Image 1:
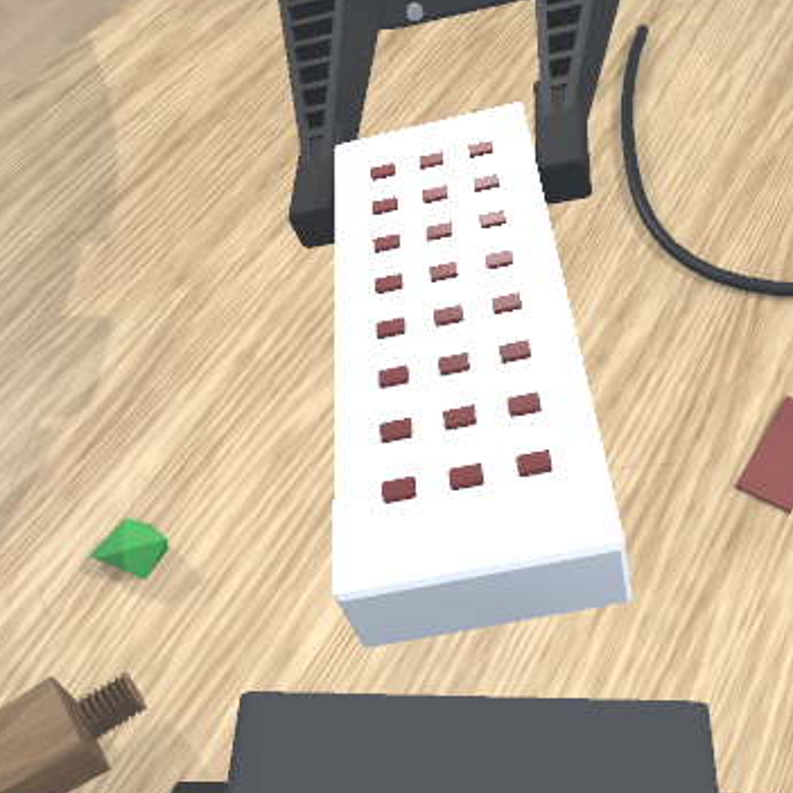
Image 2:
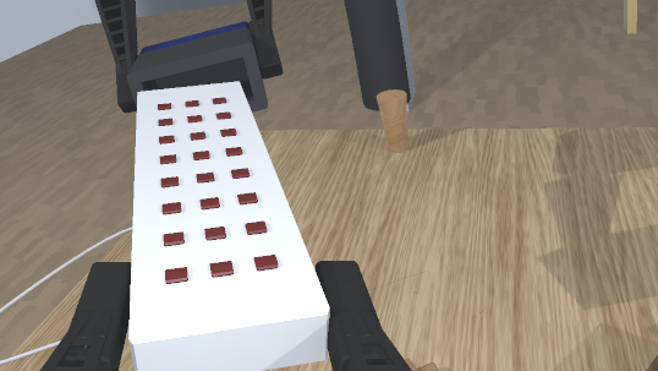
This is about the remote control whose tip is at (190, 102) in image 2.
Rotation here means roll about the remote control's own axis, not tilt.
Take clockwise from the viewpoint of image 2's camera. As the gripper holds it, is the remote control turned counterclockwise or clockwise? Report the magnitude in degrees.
3° counterclockwise

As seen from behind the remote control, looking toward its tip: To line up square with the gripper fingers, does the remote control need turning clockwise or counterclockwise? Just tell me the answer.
clockwise

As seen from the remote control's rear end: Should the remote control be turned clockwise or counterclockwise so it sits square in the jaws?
clockwise

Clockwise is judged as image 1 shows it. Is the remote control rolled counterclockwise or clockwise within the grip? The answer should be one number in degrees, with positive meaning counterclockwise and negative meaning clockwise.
-3
